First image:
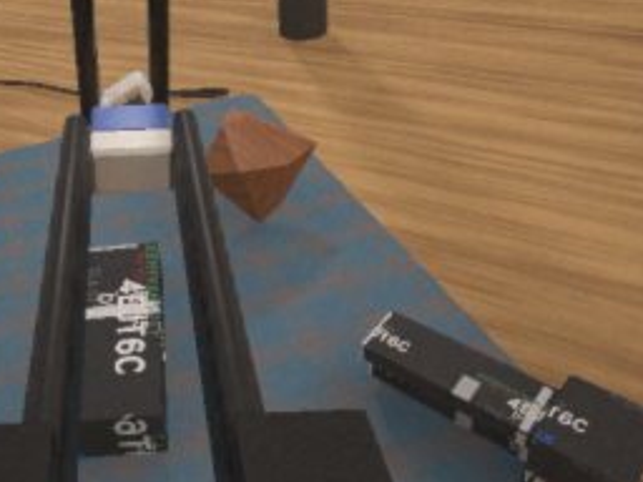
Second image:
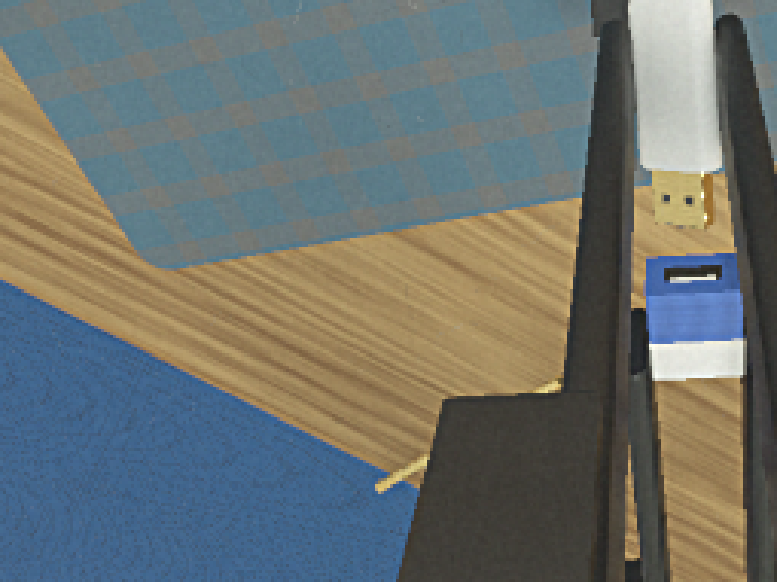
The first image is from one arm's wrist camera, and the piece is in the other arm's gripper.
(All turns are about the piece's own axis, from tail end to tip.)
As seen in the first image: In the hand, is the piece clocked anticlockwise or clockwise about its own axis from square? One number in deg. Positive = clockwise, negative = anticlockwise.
-31
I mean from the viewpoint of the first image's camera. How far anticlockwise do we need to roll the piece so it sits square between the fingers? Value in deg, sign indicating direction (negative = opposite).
-31
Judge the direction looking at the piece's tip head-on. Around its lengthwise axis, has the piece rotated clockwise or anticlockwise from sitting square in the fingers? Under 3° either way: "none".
anticlockwise
